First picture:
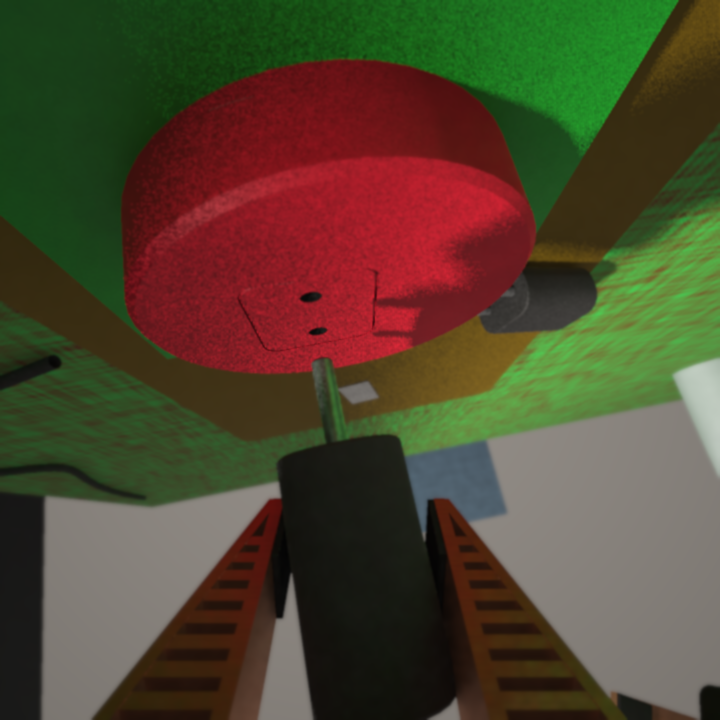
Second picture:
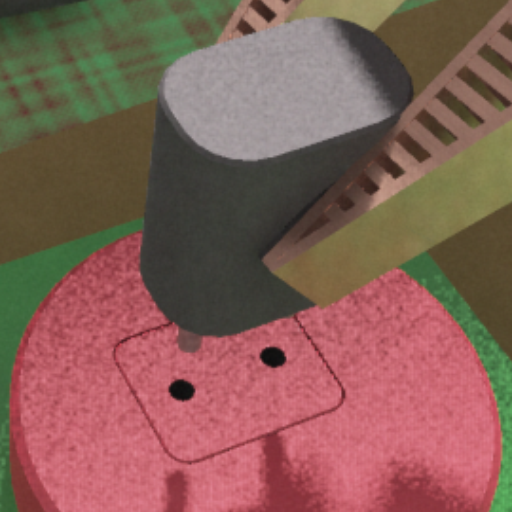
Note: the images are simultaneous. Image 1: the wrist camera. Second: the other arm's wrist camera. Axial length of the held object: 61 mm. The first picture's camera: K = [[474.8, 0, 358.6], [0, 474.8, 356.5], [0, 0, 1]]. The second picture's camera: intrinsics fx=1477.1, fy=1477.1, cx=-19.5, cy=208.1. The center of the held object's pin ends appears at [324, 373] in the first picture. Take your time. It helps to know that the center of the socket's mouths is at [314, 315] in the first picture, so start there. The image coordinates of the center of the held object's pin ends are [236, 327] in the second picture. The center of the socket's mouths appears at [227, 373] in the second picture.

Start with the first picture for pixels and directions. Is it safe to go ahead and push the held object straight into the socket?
Yes. It's lined up and straight, so push it straight in.
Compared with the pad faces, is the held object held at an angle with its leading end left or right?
left
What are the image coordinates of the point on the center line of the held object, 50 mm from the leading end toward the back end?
[371, 623]
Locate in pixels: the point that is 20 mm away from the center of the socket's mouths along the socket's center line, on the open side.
[330, 397]
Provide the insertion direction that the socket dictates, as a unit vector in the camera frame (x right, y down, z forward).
[-0.20, -0.92, 0.33]
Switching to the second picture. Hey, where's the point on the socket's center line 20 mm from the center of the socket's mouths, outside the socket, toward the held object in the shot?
[240, 309]
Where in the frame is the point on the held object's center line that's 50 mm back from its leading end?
[276, 136]
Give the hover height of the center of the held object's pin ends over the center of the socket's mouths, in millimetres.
14.4 mm
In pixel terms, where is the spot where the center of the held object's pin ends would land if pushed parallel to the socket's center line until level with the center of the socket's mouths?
[227, 372]
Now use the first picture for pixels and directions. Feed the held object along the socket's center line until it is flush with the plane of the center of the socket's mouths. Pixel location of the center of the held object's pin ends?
[313, 315]
